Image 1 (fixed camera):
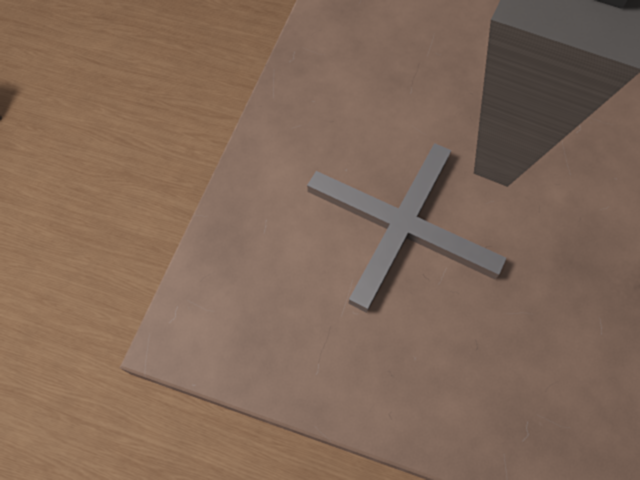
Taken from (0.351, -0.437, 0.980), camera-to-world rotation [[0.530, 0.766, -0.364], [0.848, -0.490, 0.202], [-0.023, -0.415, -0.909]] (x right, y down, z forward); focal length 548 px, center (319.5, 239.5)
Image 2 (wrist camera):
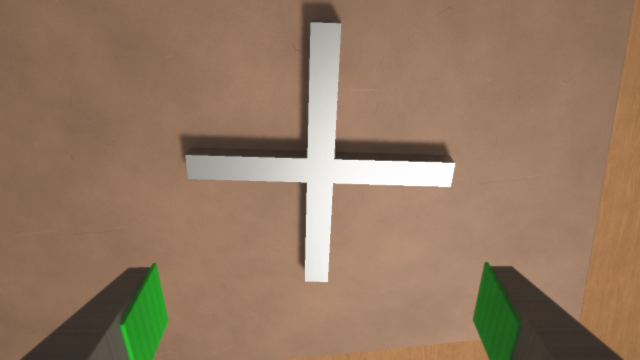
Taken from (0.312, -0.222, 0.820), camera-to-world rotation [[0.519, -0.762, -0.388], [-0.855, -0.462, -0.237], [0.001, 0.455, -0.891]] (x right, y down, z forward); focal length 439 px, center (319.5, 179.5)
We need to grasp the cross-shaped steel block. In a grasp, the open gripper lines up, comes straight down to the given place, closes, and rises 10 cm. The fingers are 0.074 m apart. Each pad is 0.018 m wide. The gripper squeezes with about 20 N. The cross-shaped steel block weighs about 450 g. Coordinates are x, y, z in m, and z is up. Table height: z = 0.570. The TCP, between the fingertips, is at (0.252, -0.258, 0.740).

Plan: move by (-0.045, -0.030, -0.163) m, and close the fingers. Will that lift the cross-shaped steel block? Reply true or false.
false

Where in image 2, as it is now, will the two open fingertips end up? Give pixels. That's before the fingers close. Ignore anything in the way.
(264, 181) and (383, 180)
